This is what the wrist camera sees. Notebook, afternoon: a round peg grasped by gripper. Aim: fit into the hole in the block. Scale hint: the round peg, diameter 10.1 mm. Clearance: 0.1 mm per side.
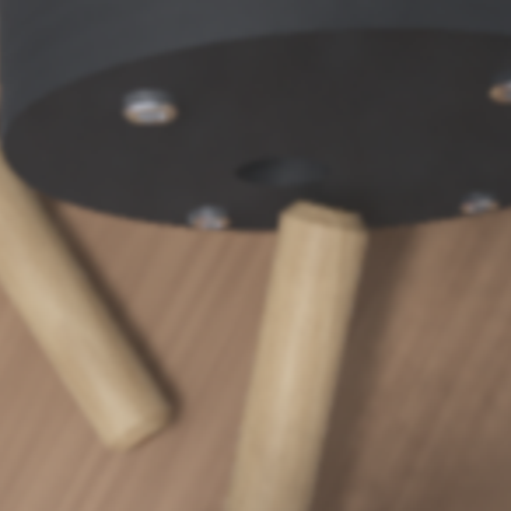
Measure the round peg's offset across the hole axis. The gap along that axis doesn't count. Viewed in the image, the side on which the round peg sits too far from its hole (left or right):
Right

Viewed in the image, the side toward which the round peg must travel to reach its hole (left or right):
Left

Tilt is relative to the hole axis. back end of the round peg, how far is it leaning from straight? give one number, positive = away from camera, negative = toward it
+20°

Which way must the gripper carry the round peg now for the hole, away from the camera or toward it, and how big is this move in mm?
Toward the camera, 9.8 mm.

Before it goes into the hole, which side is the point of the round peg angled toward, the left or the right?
It's angled toward the right.

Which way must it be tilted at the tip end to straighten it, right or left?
left

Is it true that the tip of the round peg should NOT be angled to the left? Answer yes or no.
no
